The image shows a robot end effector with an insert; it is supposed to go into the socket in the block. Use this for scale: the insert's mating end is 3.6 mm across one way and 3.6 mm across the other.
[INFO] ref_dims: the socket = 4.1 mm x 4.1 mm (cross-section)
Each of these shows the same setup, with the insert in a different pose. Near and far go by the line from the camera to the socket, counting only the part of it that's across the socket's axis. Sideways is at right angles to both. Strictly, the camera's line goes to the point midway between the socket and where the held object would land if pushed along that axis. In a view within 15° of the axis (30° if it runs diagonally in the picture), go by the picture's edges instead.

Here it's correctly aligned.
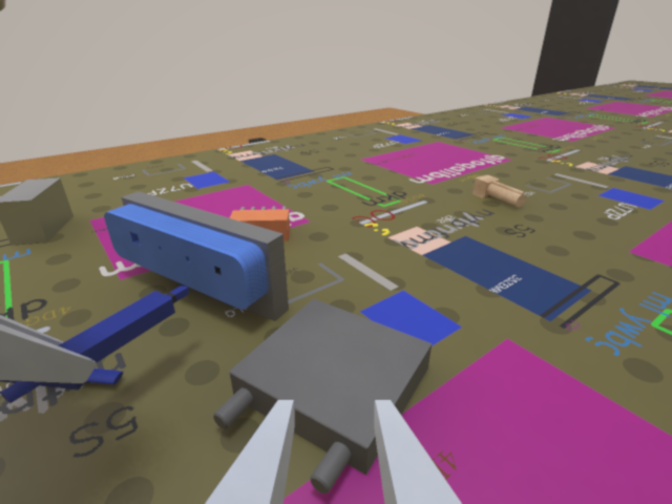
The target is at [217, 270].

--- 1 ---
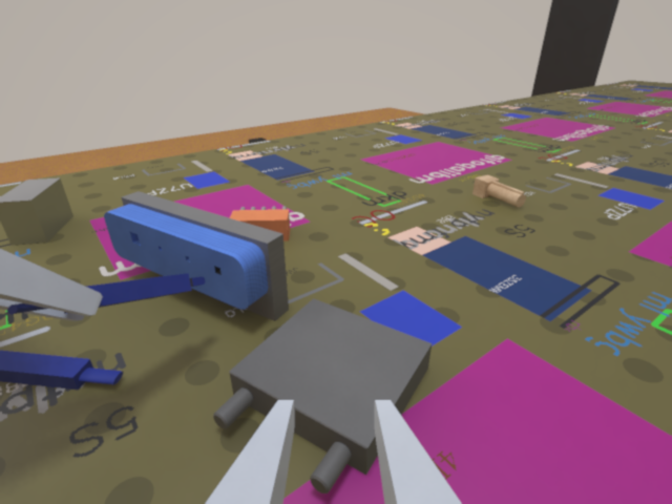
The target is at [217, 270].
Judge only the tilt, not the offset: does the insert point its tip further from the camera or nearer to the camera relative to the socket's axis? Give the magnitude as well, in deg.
further, 11°

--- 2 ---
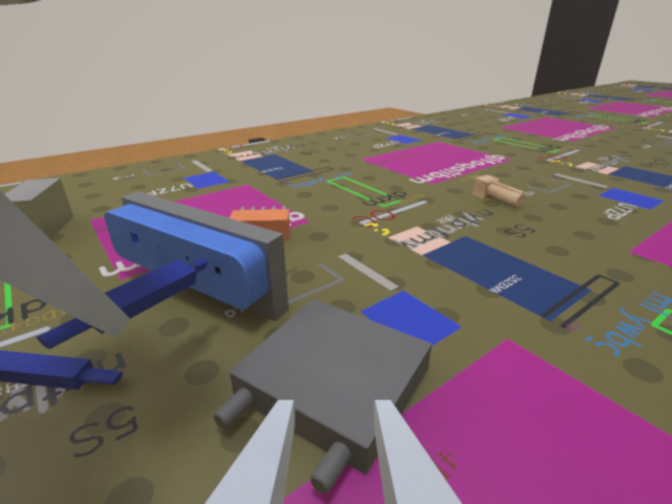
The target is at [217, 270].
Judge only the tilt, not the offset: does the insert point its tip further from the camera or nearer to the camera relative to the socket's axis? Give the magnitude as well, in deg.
further, 7°

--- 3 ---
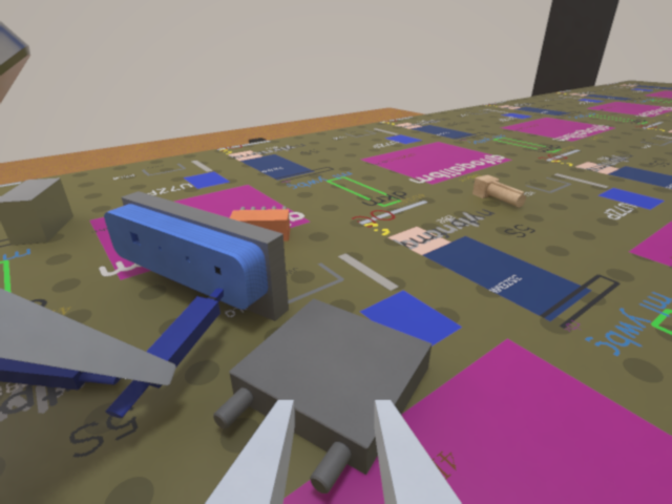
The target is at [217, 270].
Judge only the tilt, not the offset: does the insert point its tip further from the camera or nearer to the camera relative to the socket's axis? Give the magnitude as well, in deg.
further, 9°

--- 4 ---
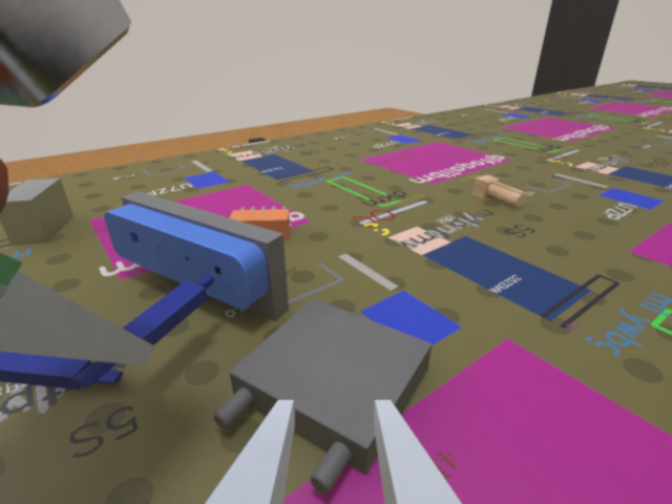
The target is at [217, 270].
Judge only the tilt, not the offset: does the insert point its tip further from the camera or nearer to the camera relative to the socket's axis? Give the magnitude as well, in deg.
further, 8°

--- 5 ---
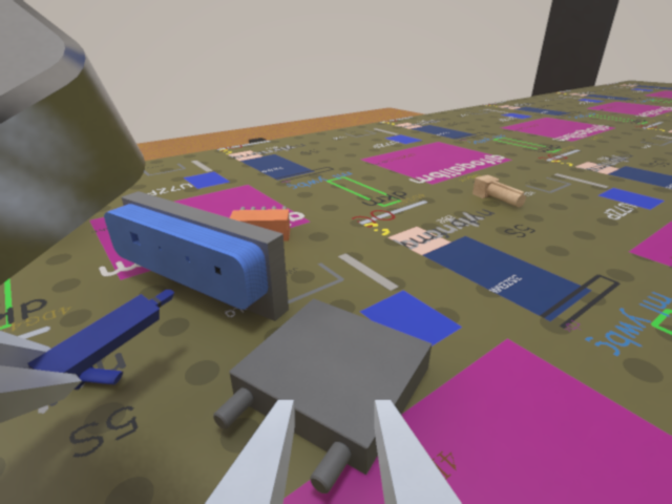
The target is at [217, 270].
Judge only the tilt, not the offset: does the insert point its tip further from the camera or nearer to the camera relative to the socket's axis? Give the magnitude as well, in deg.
0°

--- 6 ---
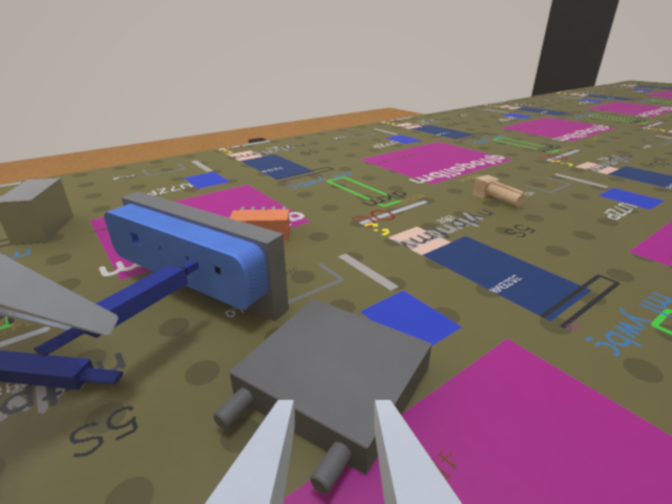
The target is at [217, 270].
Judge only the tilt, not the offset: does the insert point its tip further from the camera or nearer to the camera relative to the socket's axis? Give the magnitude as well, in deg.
further, 3°
